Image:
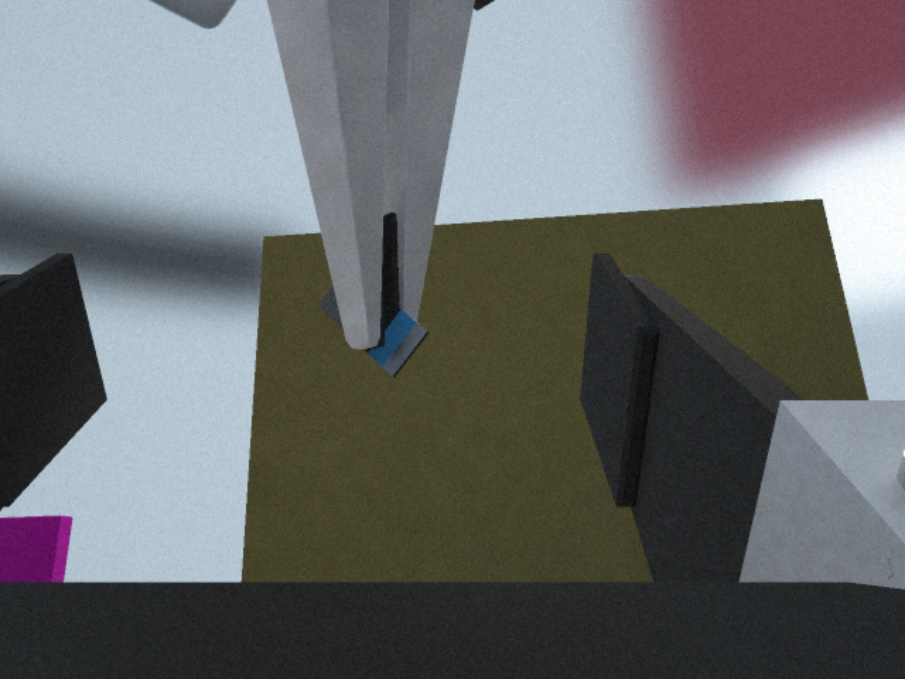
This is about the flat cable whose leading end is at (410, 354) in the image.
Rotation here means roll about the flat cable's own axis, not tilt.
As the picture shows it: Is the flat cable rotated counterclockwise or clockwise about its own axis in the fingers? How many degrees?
clockwise, 16°
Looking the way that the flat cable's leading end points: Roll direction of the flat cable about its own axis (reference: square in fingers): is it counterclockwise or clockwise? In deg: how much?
counterclockwise, 16°
